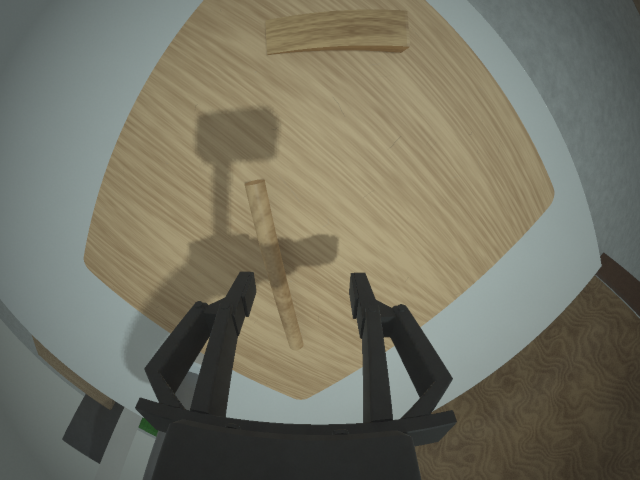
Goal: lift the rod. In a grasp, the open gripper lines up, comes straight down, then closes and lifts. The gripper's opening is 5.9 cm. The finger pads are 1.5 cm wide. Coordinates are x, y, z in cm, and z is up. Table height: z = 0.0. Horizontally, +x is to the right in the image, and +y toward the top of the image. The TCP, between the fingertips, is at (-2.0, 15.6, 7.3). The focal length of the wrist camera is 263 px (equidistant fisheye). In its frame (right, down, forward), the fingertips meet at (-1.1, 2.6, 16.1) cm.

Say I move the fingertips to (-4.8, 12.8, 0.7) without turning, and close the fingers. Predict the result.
It's held firmly, and lifts cleanly.

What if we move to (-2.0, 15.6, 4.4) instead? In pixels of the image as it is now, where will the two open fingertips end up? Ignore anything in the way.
(263, 258) and (345, 259)

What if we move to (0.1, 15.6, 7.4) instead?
(287, 283) and (382, 282)

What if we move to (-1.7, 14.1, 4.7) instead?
(269, 278) and (349, 279)

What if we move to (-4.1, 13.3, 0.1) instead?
(252, 255) and (316, 256)
